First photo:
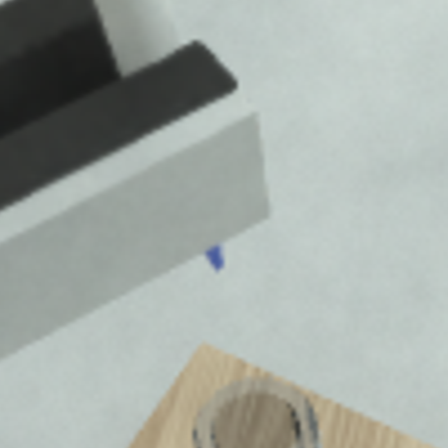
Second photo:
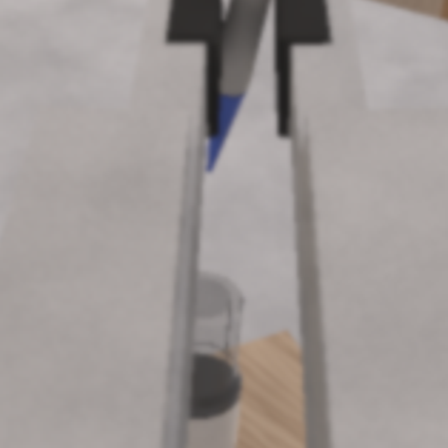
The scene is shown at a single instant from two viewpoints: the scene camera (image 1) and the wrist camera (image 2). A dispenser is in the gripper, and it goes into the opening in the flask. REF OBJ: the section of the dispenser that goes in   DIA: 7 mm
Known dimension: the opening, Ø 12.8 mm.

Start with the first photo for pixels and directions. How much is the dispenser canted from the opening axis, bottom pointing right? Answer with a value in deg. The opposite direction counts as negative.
+3
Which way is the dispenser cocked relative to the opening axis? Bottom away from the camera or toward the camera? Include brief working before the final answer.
If it were straight, the dispenser would be seen about 37° from end-on
It's seen about 28° from end-on
Its top leans 37 - 28 = 9° toward the camera, so its bottom points away from the camera
=> away
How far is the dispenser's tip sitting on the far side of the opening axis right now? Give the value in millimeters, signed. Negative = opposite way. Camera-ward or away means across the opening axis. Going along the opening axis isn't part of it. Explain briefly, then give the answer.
The first photo: bottom at [218, 265], opening at [255, 429]
The second photo: bottom at [209, 170], opening at [203, 297]
Let g be the gap along the axis, d the offset away from the first photo's camera, and s the offset to the right in the first photo
s ≈ -0.3 mm
In the first photo it looks 21.5 mm out along the axis: 0.55 g + 0.84 d = 21.5
In the second photo it looks -0.5 mm across the axis (right is positive): -0.93 d + 0.38 s = -0.5
Solving: g = 38.5 mm, d = 0.4 mm
=> +0.4
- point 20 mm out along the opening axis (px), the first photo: [238, 349]
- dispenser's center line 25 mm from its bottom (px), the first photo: [186, 169]
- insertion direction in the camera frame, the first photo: [0.02, 0.42, 0.91]
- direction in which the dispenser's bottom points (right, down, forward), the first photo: [0.03, 0.27, 0.96]
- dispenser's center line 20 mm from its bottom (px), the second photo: [226, 100]
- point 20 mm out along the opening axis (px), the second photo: [207, 235]
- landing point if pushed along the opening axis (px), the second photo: [200, 298]
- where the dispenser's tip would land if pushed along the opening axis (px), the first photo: [252, 427]
